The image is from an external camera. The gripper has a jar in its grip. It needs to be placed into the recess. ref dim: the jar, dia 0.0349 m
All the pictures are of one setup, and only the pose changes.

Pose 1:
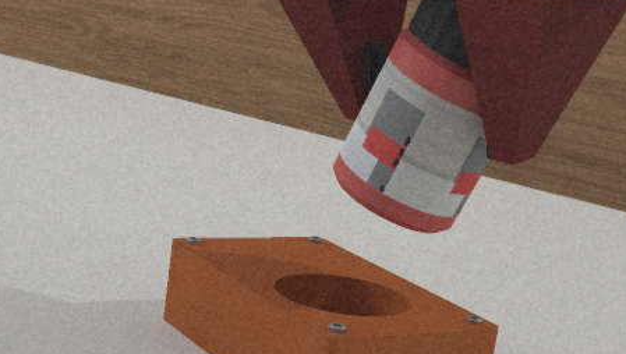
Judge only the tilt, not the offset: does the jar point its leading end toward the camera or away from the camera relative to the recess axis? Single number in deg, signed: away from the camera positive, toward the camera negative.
8
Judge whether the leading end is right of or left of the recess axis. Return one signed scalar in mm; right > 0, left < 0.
8.3
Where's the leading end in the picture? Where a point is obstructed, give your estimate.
(389,200)
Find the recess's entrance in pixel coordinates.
(342,294)

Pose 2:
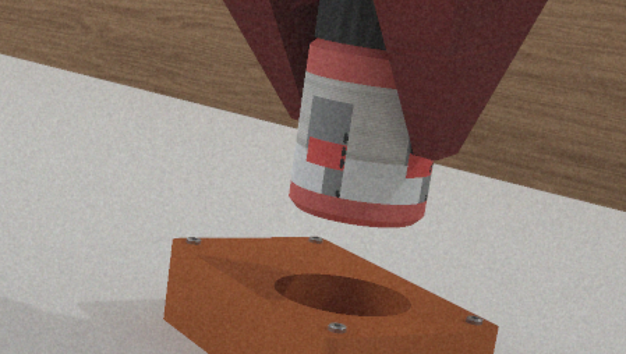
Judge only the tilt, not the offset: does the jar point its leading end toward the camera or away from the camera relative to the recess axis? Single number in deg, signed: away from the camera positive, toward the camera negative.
0
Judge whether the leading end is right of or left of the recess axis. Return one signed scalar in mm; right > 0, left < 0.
0.0
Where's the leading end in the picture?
(355,212)
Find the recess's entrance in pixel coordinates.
(342,294)

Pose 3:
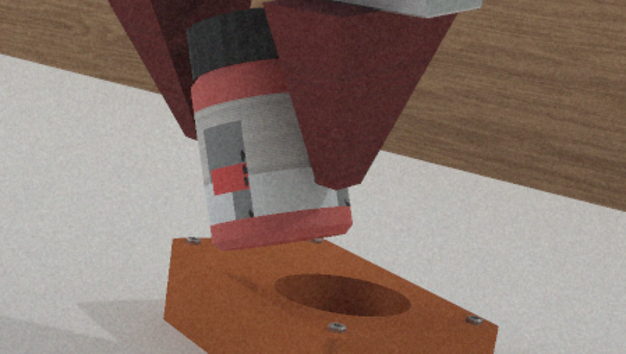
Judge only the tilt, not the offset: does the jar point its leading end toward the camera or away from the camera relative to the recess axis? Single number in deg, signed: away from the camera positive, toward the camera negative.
-15
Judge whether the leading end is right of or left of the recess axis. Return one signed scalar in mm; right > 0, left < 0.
-16.6
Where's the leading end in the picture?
(283,242)
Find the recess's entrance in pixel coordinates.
(342,294)
